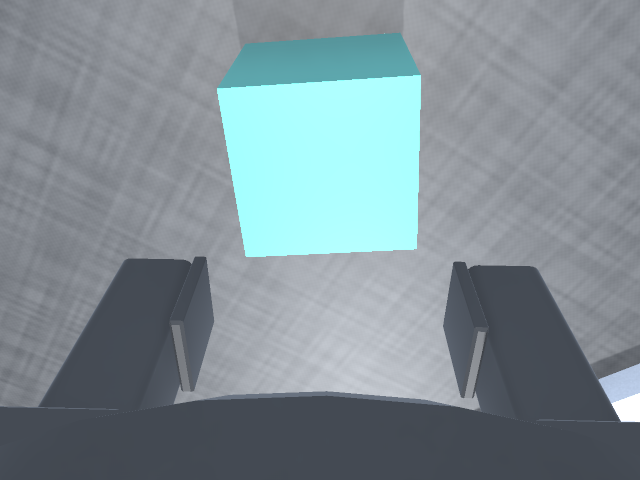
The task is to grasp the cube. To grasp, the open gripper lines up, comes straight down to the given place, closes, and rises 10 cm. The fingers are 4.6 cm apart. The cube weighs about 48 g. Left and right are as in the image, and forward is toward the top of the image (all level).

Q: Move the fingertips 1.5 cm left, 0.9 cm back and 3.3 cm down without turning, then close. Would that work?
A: No.

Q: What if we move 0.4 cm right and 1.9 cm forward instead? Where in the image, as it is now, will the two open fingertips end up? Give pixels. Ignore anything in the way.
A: (222, 205) and (483, 210)

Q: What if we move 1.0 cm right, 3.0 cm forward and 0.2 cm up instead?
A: (248, 152) and (531, 157)

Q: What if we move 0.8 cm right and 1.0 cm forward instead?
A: (246, 248) and (495, 253)

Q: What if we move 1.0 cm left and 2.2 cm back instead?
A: (173, 369) and (386, 374)
